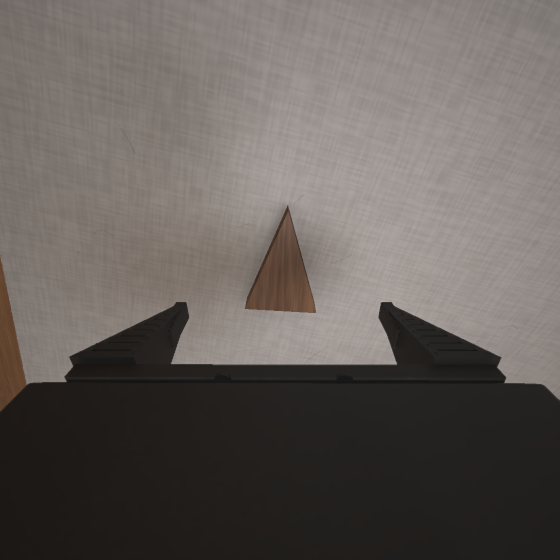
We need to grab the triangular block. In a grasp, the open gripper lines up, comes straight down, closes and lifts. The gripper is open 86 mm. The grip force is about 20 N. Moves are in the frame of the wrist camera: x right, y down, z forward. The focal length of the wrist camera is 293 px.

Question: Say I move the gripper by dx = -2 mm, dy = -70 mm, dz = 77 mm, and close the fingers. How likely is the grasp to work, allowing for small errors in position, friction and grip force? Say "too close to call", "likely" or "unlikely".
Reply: too close to call

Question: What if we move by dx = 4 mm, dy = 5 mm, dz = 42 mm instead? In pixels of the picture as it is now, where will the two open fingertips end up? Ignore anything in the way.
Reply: [216, 310] and [361, 310]

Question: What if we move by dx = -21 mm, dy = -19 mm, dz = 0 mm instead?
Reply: [141, 267] and [332, 267]
